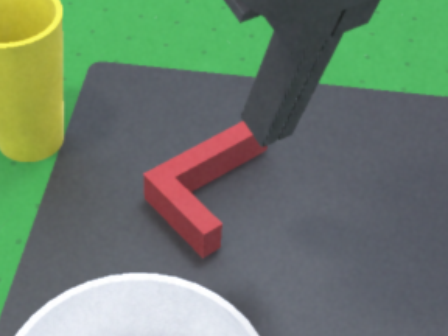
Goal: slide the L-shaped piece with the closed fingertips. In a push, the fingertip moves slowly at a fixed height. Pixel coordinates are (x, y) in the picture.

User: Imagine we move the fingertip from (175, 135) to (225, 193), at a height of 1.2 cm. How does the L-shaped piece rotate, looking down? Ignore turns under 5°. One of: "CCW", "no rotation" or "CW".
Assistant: CW
